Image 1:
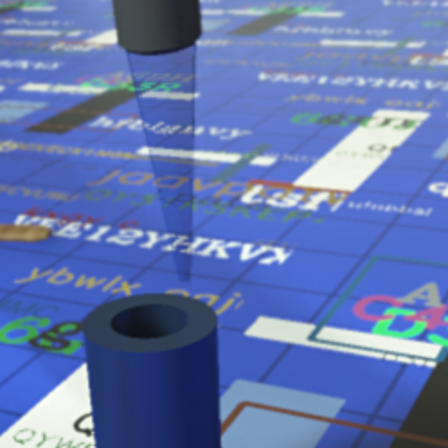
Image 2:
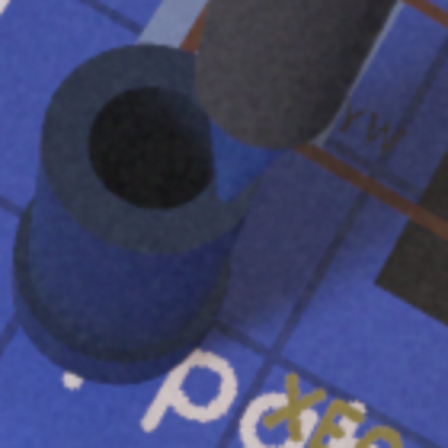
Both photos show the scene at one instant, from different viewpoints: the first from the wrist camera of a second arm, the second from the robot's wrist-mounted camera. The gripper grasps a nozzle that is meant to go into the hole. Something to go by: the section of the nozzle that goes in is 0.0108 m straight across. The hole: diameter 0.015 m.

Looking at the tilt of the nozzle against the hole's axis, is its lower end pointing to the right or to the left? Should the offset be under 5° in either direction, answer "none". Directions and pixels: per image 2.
none

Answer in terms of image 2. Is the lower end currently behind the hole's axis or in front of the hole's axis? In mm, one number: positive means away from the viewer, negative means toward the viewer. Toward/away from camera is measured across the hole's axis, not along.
-6.8

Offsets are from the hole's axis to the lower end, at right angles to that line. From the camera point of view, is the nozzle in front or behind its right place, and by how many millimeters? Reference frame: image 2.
In front, 6.8 mm

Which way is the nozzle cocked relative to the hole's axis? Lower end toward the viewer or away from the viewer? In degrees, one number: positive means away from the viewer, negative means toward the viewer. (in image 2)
7

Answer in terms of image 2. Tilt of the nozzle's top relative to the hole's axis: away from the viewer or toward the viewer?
toward
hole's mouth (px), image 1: (149, 320)
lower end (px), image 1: (184, 279)
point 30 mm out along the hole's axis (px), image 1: (138, 165)
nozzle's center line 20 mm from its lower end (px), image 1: (173, 173)
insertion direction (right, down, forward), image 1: [0.06, 0.87, 0.49]
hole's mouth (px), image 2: (154, 147)
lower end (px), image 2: (227, 192)
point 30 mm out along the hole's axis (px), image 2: (184, 38)
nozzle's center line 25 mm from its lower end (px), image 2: (250, 129)
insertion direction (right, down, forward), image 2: [-0.24, 0.22, 0.95]
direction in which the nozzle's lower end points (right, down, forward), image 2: [-0.19, 0.11, 0.97]
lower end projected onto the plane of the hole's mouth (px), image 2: (212, 227)
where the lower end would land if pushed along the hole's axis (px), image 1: (187, 340)
